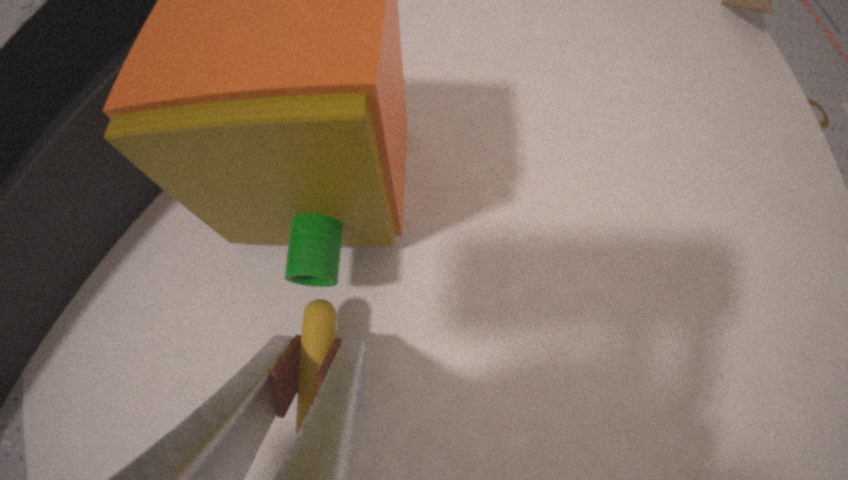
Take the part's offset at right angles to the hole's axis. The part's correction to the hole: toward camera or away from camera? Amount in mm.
Toward camera, 10.4 mm.
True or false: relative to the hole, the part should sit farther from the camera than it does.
False
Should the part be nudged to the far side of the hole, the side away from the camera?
No
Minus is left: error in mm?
3.1 mm
